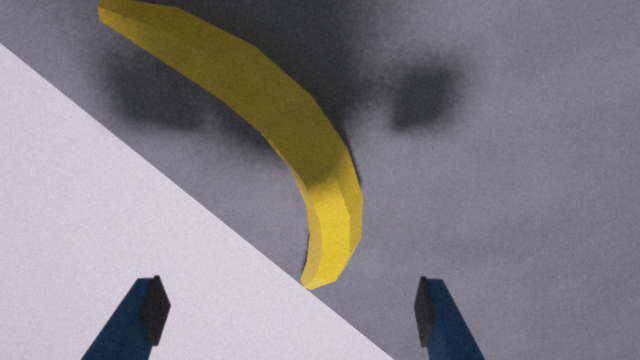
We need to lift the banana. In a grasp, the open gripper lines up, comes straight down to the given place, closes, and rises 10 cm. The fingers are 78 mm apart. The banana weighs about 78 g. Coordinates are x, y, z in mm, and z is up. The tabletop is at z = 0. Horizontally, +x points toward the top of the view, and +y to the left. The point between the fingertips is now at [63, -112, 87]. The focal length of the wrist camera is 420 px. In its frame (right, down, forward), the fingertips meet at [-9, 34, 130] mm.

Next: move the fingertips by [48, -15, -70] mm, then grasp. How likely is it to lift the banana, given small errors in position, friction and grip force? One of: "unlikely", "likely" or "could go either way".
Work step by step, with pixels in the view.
Open fingertips: [230, 51] and [443, 51]
Their height above the table: 17 mm
Way in: a finger hits the banana at [229, 77].
Answer: unlikely
